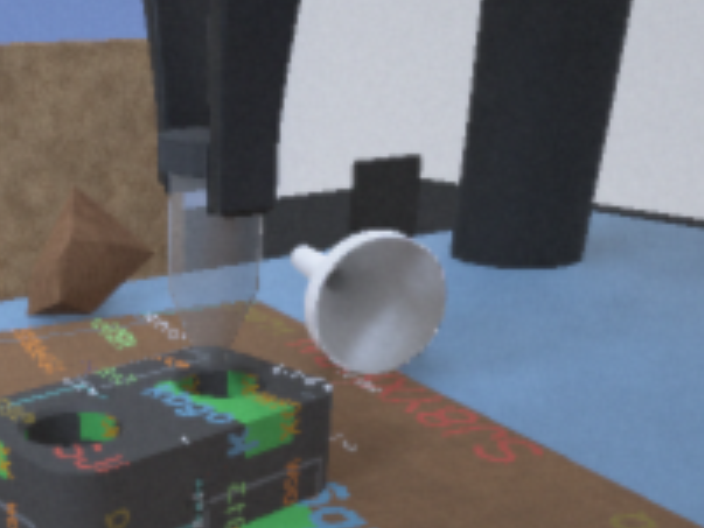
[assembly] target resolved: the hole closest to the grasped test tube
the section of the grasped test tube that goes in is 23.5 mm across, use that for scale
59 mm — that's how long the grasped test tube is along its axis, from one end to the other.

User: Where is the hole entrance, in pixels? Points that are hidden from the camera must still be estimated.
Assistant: (221, 380)

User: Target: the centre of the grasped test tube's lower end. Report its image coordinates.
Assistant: (210, 364)

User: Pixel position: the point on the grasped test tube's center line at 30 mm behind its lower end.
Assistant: (214, 253)

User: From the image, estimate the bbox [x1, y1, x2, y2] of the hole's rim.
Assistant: [176, 365, 266, 395]

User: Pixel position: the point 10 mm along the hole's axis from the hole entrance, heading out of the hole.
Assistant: (222, 344)

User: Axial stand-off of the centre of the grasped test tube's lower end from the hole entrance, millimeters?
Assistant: 4.4 mm

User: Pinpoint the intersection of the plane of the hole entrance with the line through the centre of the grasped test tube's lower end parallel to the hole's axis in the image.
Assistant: (210, 380)

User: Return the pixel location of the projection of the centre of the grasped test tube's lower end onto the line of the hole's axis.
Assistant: (222, 364)

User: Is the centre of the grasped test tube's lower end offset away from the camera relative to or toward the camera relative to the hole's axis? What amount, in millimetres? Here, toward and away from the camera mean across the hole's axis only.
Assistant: Can't tell exactly from this view: probably between 3.0 mm toward and 10.0 mm away. I'd look again from closer, or from another side.

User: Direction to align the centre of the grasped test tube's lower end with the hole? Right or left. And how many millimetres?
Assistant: right, 3.1 mm

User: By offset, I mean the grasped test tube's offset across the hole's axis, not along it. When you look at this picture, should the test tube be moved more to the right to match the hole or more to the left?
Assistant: right
